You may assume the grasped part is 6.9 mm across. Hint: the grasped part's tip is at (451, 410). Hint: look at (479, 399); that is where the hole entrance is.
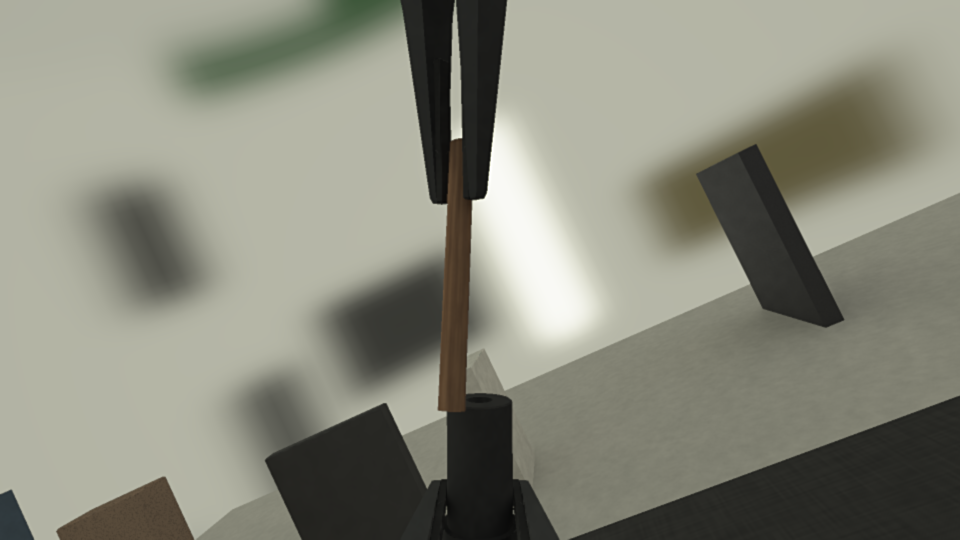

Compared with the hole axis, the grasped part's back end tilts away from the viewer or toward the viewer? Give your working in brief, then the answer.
If it were straight, the grasped part would be seen about 76° from end-on
It's seen about 85° from end-on
Its back end leans 85 - 76 = 9° away from the viewer, so its leading end points toward the viewer
=> away
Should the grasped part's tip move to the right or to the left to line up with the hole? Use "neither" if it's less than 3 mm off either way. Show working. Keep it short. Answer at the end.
Leading end at (451, 410), hole at (479, 399)
Gap along the axis ≈ 0.7 mm
Pushed straight in, it lands at (451, 413)
Its miss has a component of 28.0 px to the left
Scale that way ≈ 3.75 px/mm
Offset = 28.0 / 3.75 = 7.5 mm
=> right
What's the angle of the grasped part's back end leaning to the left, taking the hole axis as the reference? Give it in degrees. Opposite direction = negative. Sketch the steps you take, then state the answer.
Leading end at (451, 410)
50 mm back along its center line: (459, 220)
If it were straight, that would be at (450, 212)
The difference has a component of 7.6 px to the right
At about 3.78 px/mm, that's 7.6 / 3.78 = 2.0 mm
Its back end leans asin(2.0 / 50) = 2° that way, so its leading end points to the left
=> -2
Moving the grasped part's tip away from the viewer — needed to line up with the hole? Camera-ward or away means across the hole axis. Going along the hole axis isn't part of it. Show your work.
Leading end at (451, 410), hole at (479, 399)
Gap along the axis ≈ 0.7 mm
Pushed straight in, it lands at (451, 413)
Its miss has a component of 13.3 px toward the viewer
Scale that way ≈ 0.9 px/mm
Offset = 13.3 / 0.9 = 14.8 mm
=> yes
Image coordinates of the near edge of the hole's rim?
(479, 402)
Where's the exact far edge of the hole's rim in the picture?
(479, 396)
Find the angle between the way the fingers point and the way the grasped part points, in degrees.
13
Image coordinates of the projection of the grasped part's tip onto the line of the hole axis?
(479, 397)
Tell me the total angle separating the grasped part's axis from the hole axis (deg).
9
